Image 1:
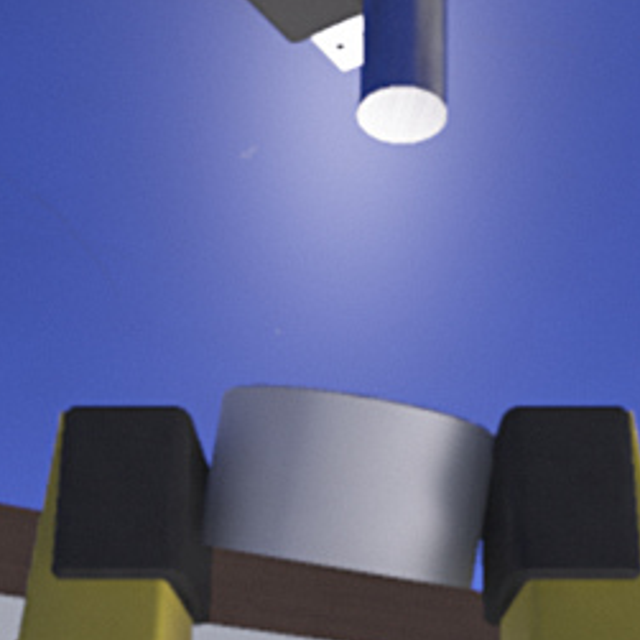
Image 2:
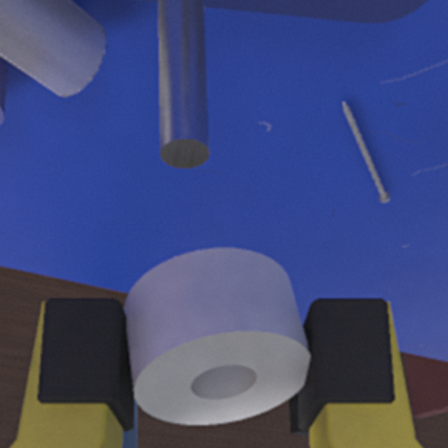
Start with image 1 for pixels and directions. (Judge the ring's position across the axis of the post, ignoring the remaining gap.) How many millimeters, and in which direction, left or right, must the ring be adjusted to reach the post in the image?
3.1 mm, right

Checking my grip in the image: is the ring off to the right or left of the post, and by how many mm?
Left, 3.1 mm

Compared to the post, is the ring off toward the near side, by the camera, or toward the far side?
Toward the far side, 3.8 mm.

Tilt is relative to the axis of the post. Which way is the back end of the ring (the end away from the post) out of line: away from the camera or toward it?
Away from the camera

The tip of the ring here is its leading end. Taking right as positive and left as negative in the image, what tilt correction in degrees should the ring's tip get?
-7.7°
